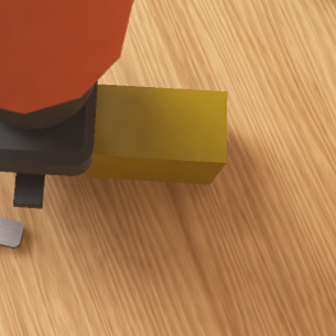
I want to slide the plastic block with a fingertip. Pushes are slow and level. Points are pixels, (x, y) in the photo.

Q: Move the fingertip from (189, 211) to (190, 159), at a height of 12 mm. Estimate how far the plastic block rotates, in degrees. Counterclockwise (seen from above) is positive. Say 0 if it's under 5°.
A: 25

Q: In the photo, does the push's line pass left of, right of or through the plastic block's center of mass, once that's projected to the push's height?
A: Right of it

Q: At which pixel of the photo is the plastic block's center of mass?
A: (153, 136)
